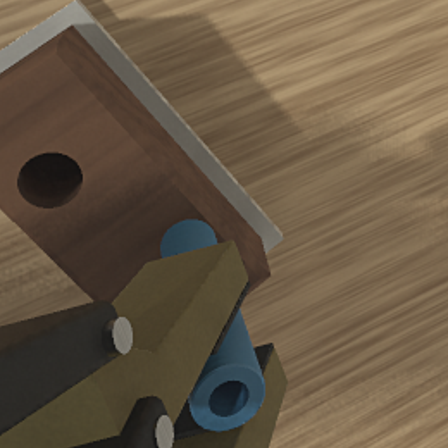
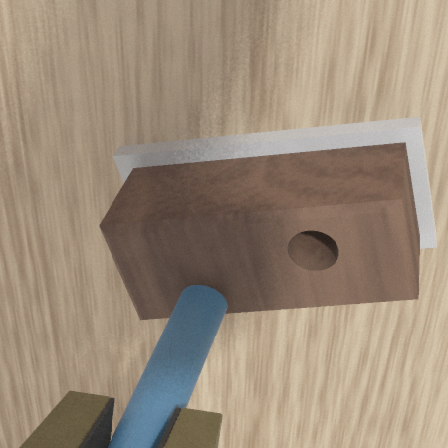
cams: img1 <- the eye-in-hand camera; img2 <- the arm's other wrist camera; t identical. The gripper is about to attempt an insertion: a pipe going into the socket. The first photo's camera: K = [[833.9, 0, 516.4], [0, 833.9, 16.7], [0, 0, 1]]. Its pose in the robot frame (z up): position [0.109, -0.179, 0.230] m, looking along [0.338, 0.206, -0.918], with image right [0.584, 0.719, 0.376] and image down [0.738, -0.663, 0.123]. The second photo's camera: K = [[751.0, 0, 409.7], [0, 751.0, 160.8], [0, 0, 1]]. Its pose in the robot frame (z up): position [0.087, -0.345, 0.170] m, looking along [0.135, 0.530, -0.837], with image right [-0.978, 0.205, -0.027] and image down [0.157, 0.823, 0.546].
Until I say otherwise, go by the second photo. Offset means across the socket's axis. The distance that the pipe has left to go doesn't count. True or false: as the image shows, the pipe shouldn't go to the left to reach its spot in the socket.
True
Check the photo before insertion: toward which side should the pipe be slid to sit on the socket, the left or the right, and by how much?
The right, 21.7 mm
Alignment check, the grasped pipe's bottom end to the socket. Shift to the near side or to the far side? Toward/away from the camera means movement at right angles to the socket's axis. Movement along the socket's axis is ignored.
near side
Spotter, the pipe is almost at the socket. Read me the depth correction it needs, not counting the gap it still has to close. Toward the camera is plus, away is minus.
+23.6 mm
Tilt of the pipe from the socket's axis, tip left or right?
right
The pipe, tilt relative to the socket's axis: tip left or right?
right
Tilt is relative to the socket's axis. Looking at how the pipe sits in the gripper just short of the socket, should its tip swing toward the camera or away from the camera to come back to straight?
Its tip should swing 4° away from the camera.
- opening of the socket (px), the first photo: [50, 180]
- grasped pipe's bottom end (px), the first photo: [188, 244]
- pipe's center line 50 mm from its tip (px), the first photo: [218, 359]
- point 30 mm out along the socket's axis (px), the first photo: [27, 230]
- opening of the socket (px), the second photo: [313, 250]
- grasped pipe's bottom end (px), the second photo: [204, 301]
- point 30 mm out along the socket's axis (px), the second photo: [293, 345]
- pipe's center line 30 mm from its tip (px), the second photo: [158, 403]
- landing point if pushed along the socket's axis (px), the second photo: [205, 296]
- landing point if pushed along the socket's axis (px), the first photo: [188, 241]
